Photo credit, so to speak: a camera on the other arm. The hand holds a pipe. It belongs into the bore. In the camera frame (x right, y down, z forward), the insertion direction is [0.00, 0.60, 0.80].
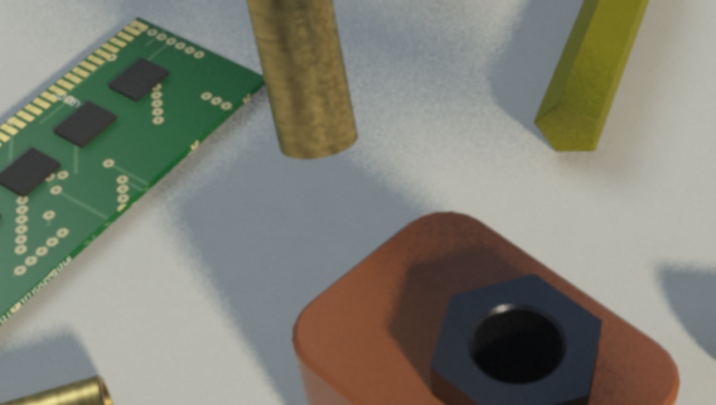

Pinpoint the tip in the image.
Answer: [319, 141]
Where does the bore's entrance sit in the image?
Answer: [517, 343]
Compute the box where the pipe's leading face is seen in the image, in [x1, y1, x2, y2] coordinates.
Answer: [279, 125, 358, 159]
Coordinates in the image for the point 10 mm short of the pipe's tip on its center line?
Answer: [304, 70]
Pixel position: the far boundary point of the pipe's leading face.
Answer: [321, 126]
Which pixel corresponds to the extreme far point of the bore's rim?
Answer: [511, 307]
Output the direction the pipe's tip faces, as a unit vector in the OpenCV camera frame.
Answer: [0.11, 0.84, 0.54]
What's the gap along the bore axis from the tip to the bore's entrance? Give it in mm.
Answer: 3 mm
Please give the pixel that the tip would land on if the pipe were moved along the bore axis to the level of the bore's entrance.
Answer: [322, 160]
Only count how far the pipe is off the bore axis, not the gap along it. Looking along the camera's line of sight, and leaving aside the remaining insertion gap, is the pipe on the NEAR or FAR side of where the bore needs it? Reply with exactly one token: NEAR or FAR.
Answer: FAR
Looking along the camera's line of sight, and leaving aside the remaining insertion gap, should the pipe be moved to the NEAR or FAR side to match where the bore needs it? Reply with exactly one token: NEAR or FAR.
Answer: NEAR
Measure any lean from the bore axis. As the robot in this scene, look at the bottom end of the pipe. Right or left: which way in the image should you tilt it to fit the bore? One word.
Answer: left
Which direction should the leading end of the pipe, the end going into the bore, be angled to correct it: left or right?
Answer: left
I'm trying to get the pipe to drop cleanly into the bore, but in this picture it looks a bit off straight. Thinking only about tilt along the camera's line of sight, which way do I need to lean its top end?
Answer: Toward the camera
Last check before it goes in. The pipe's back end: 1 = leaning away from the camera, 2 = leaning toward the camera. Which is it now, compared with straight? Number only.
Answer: 1
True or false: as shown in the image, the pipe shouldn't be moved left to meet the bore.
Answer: True
